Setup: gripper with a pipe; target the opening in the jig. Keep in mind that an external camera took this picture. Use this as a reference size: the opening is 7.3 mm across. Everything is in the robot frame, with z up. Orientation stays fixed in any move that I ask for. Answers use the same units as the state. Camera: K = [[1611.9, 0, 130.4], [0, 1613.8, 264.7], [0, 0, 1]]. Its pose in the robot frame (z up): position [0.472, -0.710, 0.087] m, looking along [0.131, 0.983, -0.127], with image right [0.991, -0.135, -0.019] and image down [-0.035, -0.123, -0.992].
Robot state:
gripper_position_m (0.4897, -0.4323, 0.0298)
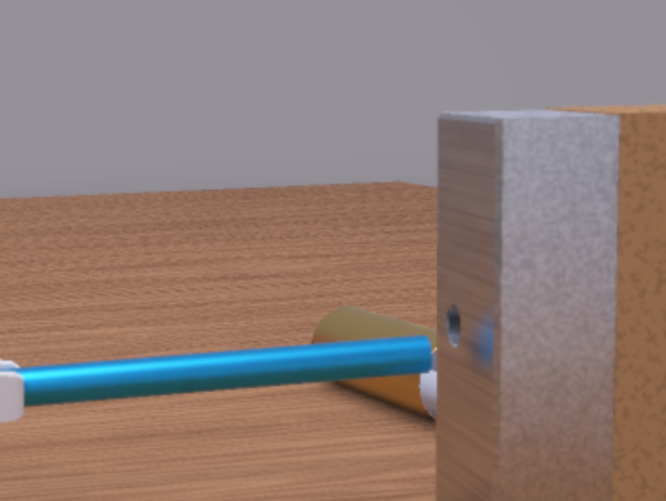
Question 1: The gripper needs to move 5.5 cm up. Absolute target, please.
(0.4897, -0.4323, 0.0848)
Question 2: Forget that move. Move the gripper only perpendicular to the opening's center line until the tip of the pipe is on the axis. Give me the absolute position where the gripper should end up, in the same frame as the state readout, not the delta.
(0.4897, -0.4322, 0.0349)
